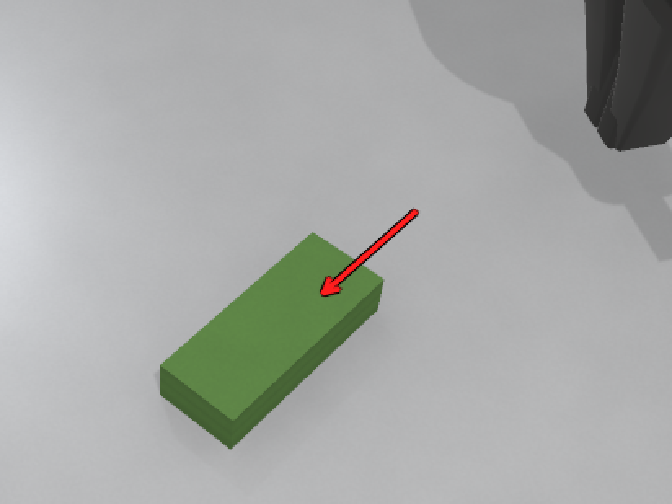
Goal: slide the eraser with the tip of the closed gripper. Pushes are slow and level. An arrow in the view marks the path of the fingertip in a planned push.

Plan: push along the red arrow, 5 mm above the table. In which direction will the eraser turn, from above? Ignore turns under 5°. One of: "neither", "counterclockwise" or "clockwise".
neither
